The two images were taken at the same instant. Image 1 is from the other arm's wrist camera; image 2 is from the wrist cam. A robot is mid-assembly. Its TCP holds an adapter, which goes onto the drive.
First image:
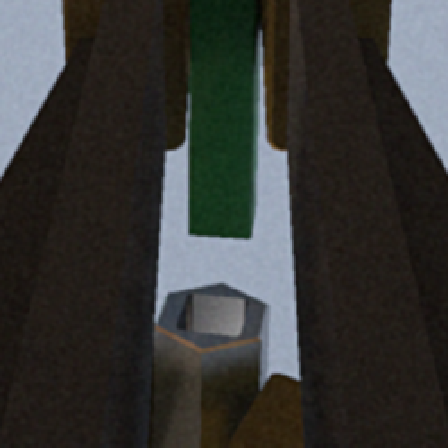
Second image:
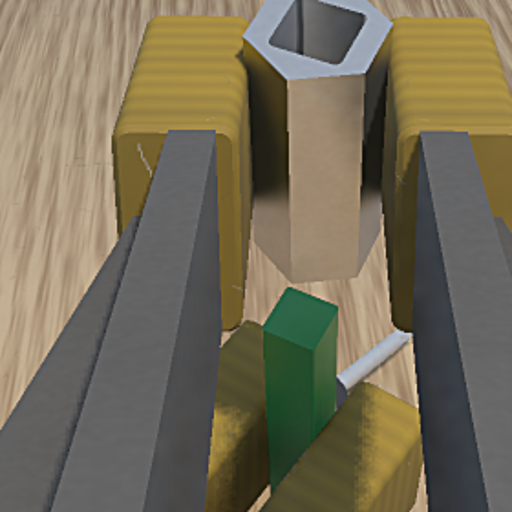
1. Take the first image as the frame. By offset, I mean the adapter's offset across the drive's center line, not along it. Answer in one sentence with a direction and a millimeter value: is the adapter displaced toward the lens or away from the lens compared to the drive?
It is displaced 2.0 mm away from the lens.
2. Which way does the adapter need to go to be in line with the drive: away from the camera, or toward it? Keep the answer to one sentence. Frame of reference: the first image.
It needs to go toward the camera.
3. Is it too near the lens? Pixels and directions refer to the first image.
No
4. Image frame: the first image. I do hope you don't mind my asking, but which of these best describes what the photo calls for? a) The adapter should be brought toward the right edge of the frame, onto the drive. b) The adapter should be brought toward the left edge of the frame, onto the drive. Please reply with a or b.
a
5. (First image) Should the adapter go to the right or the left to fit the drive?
It should go to the right.
